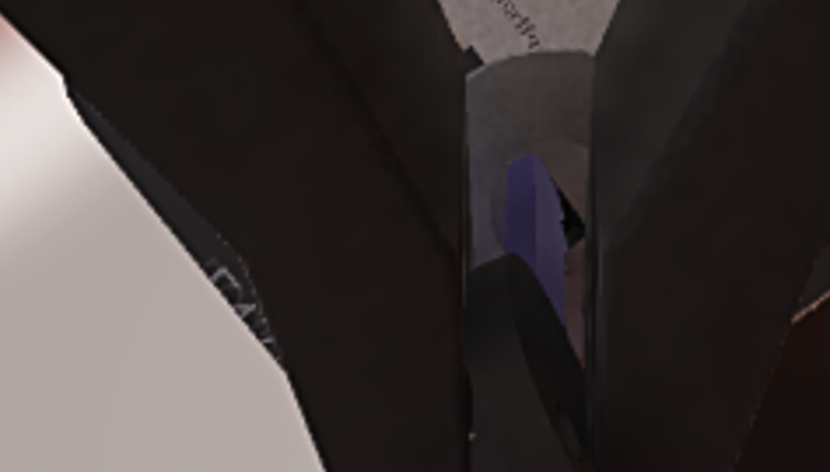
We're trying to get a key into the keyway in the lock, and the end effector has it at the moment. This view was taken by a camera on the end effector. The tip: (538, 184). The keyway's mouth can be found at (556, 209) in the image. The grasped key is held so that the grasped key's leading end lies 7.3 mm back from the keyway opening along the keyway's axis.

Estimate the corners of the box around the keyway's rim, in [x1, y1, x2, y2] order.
[520, 167, 591, 250]
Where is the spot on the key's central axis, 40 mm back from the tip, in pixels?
(541, 386)
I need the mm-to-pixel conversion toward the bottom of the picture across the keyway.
10.1
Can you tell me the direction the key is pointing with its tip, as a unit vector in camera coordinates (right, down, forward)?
[0.00, -0.56, 0.83]
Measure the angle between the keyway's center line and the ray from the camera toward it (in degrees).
1.9°
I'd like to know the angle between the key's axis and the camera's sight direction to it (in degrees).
19.9°
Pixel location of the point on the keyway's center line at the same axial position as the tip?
(558, 210)
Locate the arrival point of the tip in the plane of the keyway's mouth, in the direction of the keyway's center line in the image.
(536, 185)
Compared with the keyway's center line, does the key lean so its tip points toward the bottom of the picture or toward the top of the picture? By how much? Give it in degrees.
Up, 20.5°
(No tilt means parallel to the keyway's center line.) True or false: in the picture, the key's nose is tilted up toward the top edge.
True
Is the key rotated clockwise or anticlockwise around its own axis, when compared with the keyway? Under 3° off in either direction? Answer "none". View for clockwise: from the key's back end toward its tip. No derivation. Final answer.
Clockwise
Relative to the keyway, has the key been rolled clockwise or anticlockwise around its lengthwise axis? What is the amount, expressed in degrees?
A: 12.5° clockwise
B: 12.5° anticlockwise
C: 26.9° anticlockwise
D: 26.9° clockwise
A
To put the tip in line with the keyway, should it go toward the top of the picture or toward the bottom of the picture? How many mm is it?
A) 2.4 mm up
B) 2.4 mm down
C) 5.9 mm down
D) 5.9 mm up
B
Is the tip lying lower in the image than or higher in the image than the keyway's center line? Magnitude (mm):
Higher, 2.4 mm
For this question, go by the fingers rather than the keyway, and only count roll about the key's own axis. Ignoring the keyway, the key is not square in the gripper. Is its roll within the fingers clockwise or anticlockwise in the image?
Anticlockwise
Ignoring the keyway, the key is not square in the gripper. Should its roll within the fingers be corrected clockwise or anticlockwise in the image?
Clockwise
